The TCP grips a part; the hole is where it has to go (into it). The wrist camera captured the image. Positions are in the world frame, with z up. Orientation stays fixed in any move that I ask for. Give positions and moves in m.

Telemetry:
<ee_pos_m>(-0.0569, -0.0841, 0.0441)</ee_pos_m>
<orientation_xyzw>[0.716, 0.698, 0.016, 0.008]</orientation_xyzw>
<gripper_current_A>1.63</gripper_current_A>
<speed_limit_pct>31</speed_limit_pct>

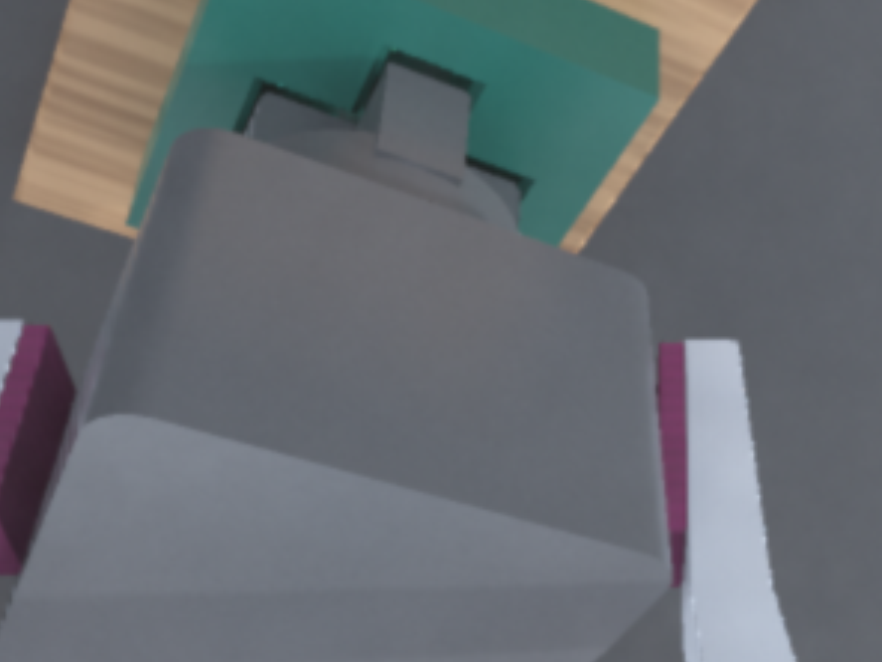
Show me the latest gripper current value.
1.63 A

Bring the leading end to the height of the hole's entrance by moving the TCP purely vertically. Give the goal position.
(-0.0569, -0.0841, 0.0439)
